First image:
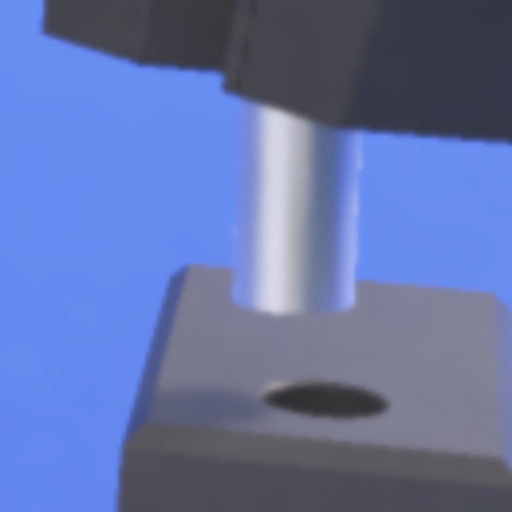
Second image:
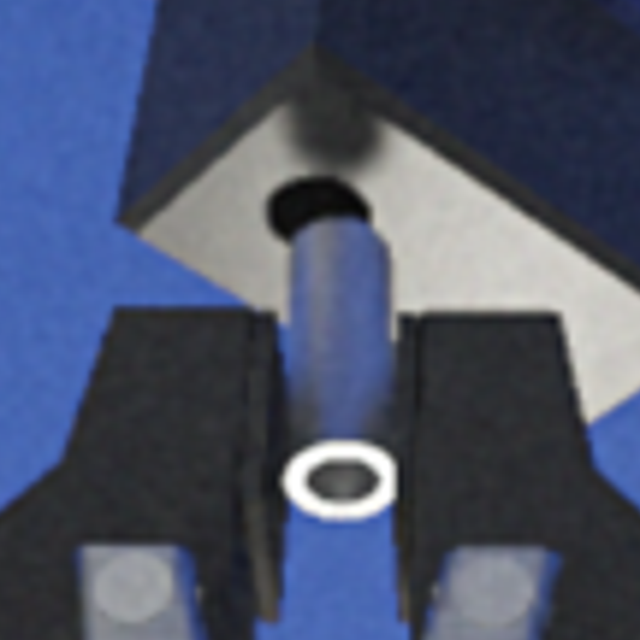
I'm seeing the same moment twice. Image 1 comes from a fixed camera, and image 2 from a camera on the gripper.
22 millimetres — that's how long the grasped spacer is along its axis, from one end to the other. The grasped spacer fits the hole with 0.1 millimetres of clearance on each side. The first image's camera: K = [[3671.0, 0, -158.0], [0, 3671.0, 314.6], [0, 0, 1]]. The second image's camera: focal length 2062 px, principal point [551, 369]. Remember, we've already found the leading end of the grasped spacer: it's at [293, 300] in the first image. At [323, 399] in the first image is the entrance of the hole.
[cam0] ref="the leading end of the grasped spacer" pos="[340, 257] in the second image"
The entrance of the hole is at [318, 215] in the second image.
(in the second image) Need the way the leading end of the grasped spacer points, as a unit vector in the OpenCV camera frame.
[-0.08, -0.73, 0.68]

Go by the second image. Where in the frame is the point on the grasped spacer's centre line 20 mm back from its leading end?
[342, 462]

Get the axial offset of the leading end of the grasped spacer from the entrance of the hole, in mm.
6.1 mm

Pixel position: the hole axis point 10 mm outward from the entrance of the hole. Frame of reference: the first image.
[338, 247]

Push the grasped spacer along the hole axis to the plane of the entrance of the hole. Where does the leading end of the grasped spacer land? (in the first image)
[284, 392]

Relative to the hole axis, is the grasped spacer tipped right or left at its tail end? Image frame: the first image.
left

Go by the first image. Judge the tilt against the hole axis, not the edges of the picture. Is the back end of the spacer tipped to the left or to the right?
left

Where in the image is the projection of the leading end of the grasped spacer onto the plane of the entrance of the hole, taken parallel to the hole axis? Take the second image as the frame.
[345, 201]

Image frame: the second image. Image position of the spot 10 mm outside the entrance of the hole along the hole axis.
[309, 308]
